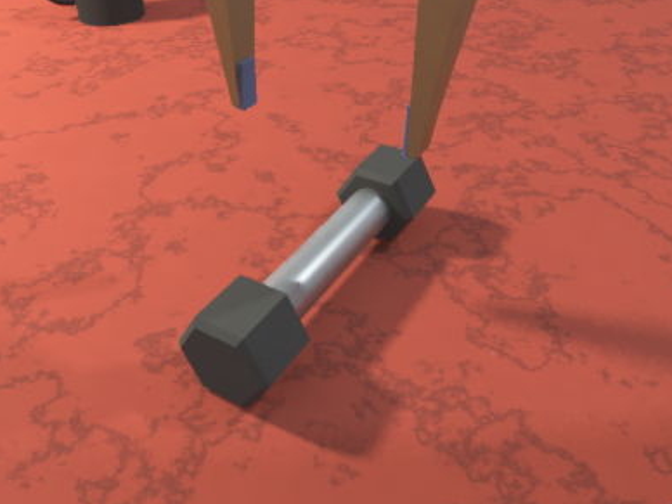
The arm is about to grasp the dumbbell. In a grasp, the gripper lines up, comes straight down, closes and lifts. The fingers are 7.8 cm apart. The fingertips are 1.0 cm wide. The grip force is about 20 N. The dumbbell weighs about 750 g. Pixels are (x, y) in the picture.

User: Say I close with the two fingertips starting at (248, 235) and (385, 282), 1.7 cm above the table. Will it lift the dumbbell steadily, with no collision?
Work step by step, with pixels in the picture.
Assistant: Way in: clear.
The fingers overlap it by 1.6 cm from their tips.
Width at the pads: 2.4 cm
Once gripped, the pads press on it head-on.
Weight: about 750 g
Center of mass: (325, 256), 0.1 cm horizontally from the middle of where it's gripped
The pads can hold that.
Answer: Yes.
